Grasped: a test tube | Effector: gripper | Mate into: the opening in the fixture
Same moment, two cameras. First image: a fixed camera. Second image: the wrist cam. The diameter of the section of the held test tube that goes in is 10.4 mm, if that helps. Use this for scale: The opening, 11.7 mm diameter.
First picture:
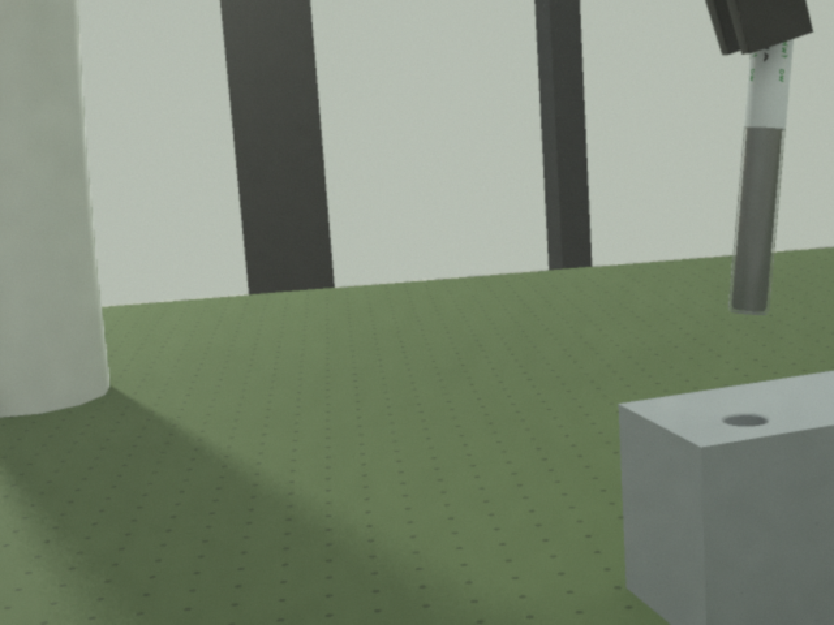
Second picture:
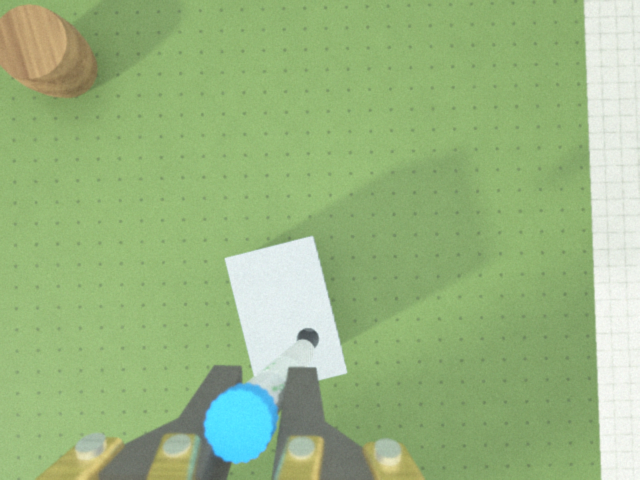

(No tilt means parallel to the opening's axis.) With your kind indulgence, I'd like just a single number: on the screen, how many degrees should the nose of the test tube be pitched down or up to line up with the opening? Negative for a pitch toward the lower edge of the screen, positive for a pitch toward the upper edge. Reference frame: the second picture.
+8°

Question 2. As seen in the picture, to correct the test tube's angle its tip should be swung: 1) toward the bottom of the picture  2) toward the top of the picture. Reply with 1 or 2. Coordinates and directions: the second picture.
2

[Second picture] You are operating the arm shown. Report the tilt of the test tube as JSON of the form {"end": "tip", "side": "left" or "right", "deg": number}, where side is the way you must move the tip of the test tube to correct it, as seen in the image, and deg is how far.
{"end": "tip", "side": "left", "deg": 5}

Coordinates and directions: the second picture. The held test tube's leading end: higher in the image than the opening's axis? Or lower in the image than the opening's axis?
Higher

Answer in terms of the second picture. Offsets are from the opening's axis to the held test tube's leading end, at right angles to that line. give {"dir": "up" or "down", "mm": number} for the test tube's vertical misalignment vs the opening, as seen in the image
{"dir": "up", "mm": 1.7}

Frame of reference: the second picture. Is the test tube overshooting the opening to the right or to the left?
left

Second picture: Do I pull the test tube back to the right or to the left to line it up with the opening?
right
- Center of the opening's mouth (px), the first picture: [745, 419]
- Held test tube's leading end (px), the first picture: [748, 313]
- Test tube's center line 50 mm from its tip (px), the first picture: [765, 119]
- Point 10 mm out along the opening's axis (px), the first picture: [744, 383]
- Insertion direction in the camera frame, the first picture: [0.07, 0.98, 0.19]
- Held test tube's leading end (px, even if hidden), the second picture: [303, 351]
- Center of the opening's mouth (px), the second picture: [308, 339]
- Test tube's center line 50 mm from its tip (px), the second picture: [282, 374]
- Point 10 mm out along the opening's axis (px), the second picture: [307, 344]
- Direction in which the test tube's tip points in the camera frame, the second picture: [0.08, 0.15, 0.99]
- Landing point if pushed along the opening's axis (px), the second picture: [305, 335]
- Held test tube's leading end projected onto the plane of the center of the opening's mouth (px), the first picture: [750, 417]
